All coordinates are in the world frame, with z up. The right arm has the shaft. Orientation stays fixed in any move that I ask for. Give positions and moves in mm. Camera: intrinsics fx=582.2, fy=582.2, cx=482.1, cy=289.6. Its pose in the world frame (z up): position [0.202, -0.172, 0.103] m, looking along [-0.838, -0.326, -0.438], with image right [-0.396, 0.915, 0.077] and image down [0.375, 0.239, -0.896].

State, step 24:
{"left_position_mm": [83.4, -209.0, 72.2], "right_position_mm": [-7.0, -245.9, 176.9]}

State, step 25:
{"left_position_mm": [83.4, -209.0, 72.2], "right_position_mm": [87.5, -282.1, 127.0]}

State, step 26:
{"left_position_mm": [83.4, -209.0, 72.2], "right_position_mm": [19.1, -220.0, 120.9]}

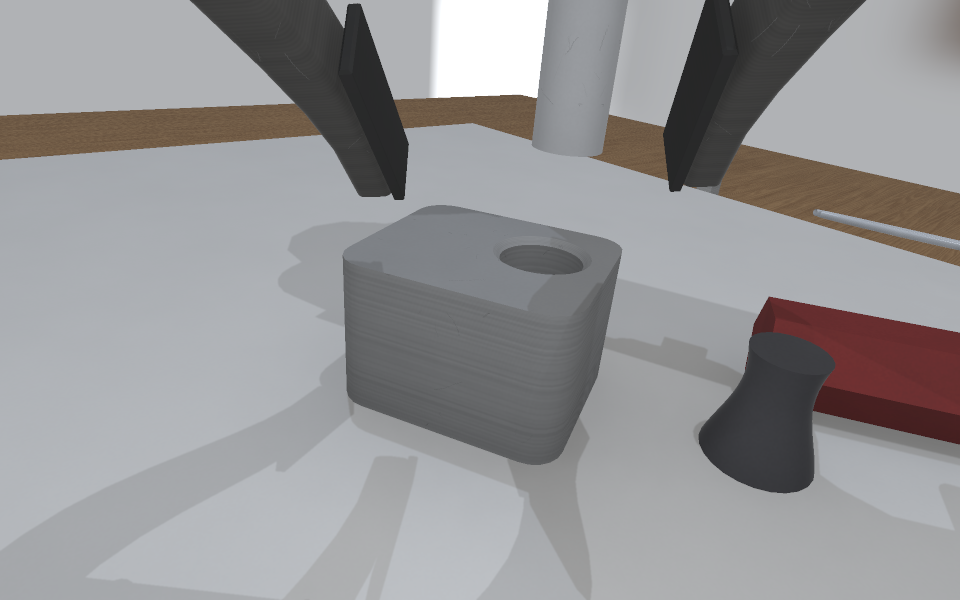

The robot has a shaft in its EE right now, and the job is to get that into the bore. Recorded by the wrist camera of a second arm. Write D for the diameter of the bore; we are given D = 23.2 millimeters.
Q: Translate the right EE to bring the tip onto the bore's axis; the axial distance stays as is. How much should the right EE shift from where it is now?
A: [39.5, 7.4, 0.0]

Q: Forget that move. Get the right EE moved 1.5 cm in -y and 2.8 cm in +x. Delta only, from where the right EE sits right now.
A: [28.0, -15.0, 0.0]

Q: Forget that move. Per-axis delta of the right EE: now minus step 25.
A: [-68.4, 62.1, -6.1]
